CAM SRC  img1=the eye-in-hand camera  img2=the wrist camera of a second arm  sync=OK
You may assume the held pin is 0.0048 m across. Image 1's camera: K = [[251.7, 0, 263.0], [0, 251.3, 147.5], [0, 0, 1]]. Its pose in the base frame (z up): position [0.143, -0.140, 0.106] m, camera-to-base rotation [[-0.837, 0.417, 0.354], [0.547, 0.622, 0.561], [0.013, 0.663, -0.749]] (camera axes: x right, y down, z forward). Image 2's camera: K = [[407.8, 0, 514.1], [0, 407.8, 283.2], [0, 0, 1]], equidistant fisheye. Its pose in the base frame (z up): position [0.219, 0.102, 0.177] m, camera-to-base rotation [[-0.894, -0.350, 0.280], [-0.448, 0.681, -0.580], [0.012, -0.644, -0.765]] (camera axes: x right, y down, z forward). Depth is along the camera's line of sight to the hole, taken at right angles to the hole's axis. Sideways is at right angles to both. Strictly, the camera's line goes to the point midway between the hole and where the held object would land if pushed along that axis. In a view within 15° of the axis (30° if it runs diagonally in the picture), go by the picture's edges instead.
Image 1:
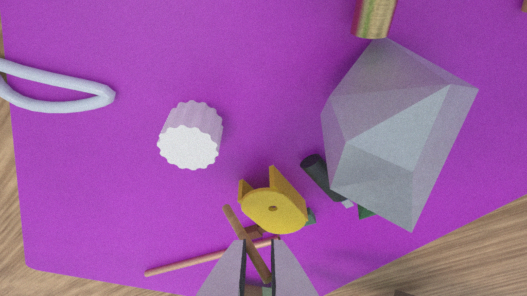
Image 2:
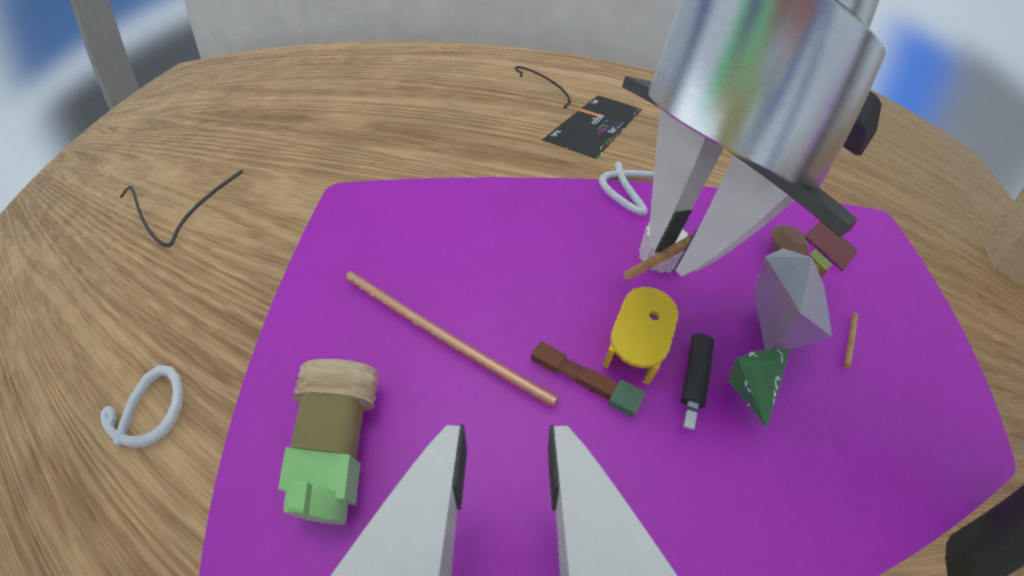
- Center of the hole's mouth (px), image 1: (272, 208)
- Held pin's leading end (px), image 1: (225, 206)
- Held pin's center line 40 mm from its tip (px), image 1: (258, 262)
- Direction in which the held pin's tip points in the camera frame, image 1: [-0.48, -0.46, 0.75]
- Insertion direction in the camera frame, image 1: [-0.01, -0.66, 0.75]
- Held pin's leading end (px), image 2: (626, 275)
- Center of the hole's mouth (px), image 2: (654, 315)
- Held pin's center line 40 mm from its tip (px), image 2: (678, 247)
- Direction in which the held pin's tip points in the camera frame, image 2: [-0.38, 0.30, 0.87]
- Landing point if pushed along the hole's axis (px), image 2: (626, 276)
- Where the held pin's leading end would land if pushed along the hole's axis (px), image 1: (225, 205)

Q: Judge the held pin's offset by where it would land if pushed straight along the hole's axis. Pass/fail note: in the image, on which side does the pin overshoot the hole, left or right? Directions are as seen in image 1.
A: Left

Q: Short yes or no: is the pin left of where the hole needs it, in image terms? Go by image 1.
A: Yes

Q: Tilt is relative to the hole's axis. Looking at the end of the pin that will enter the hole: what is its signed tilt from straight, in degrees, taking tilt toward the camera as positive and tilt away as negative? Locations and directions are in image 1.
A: -12°

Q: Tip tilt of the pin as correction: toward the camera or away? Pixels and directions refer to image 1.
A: As correction, the tip should be tilted 12° toward the camera.

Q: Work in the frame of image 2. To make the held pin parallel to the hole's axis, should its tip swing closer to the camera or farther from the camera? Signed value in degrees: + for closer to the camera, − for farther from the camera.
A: 8

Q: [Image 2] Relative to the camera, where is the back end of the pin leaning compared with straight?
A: Toward the camera
